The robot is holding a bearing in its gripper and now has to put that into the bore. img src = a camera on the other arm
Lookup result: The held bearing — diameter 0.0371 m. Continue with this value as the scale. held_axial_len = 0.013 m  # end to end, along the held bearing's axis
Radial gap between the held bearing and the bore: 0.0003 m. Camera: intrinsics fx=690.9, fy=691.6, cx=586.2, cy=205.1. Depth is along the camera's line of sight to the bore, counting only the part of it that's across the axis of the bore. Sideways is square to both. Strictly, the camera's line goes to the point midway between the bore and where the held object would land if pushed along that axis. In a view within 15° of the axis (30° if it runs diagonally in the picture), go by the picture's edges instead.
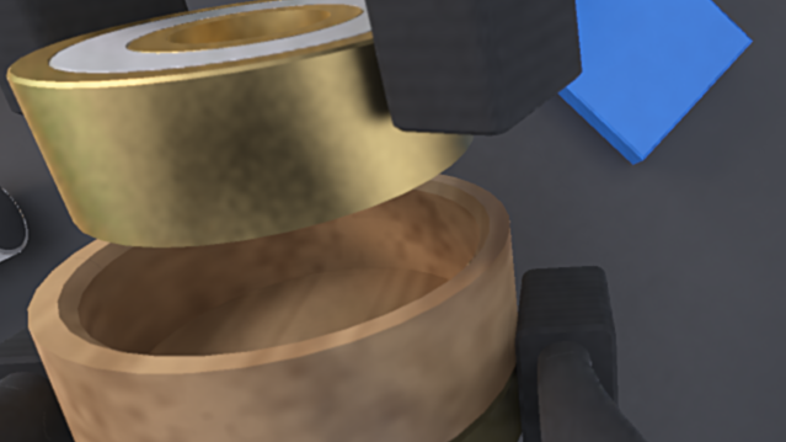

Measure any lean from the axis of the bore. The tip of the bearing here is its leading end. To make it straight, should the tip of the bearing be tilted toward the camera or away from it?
The tip should be tilted 1.7° toward the camera.

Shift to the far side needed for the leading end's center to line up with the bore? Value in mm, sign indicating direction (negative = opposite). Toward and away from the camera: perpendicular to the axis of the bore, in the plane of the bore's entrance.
-1.7

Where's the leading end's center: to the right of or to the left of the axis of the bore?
right

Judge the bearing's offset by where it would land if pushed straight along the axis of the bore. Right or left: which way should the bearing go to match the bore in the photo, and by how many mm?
Left, 1.3 mm

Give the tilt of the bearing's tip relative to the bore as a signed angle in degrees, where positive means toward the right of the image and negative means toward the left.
+3.8°
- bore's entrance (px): [294, 241]
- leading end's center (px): [289, 155]
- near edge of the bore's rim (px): [311, 331]
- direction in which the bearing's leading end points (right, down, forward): [0.08, 0.90, 0.44]
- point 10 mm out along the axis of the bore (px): [273, 148]
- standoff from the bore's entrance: 8.6 mm
